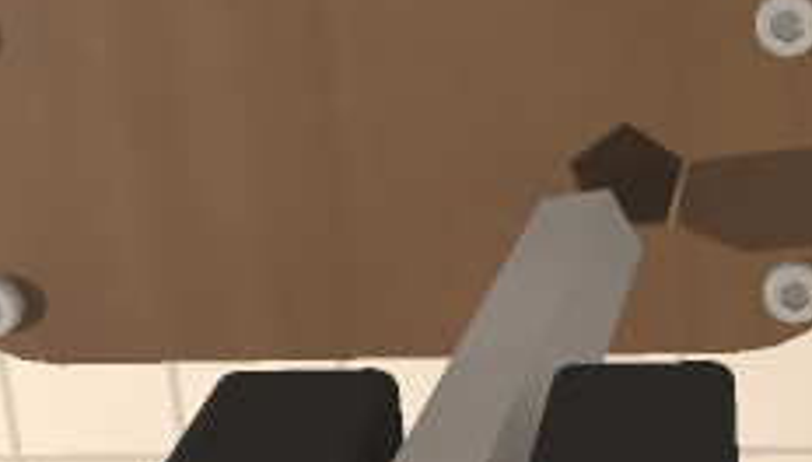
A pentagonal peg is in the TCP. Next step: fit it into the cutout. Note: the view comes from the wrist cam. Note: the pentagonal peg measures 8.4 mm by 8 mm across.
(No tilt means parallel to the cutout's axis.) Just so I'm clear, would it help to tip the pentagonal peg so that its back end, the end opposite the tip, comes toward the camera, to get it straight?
No
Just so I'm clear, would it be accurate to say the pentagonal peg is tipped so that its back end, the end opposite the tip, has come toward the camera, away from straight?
Yes
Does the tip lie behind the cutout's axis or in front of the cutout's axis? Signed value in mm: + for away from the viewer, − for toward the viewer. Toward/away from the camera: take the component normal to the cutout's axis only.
3.2
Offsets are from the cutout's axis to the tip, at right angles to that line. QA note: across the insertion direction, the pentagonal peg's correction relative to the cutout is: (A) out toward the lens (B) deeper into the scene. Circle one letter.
A
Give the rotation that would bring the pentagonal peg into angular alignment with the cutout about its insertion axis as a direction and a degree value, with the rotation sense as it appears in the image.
anticlockwise 28 deg
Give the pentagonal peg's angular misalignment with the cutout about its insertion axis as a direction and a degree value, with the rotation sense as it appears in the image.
clockwise 28 deg
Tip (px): (585, 237)
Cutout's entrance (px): (630, 180)
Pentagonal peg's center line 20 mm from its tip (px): (543, 329)
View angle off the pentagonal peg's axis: 19°
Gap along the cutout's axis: 6.5 mm
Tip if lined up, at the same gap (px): (621, 208)
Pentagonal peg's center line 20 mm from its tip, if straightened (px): (548, 343)
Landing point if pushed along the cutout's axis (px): (595, 209)
